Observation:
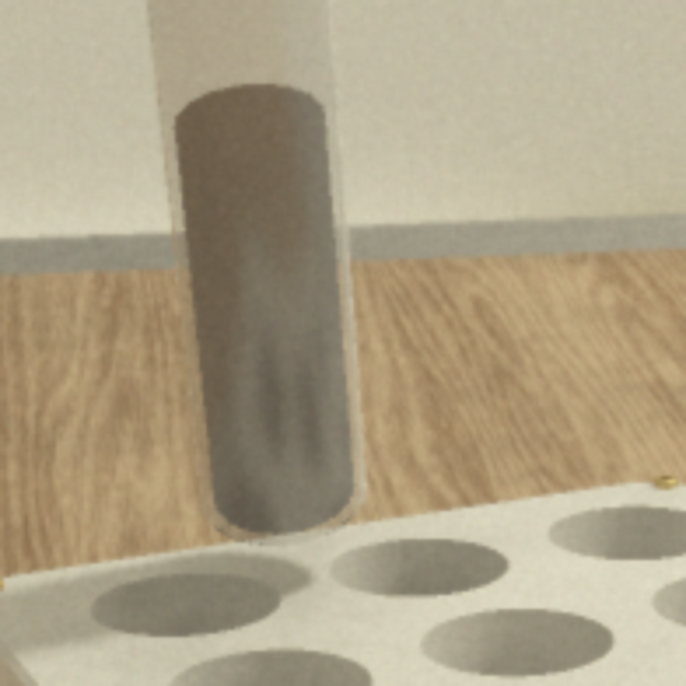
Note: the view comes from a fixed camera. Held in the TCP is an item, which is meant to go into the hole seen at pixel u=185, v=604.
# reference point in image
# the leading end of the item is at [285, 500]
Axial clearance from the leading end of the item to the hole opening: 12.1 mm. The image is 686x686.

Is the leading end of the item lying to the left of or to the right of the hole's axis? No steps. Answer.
Right
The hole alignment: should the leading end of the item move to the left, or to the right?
Left
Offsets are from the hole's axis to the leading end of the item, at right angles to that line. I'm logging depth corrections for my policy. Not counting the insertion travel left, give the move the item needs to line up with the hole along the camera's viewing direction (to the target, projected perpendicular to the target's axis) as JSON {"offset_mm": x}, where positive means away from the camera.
{"offset_mm": -13.2}
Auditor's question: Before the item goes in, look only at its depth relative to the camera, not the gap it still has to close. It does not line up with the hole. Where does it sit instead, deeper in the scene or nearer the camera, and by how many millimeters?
Deeper in the scene, 13.2 mm
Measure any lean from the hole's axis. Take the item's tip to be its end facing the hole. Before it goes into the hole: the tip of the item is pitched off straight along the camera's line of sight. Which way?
Away from the lens
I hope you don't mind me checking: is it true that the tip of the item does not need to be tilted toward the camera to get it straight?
No
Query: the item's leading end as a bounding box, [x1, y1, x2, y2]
[210, 457, 359, 545]
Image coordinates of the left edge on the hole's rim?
[89, 609]
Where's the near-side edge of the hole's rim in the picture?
[184, 636]
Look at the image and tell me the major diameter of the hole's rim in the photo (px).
191
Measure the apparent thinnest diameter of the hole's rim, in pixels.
62
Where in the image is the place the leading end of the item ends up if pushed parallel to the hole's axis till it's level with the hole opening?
[286, 571]
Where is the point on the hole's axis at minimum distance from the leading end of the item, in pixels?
[184, 530]
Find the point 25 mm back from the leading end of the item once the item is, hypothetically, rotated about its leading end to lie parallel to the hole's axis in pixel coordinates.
[283, 350]
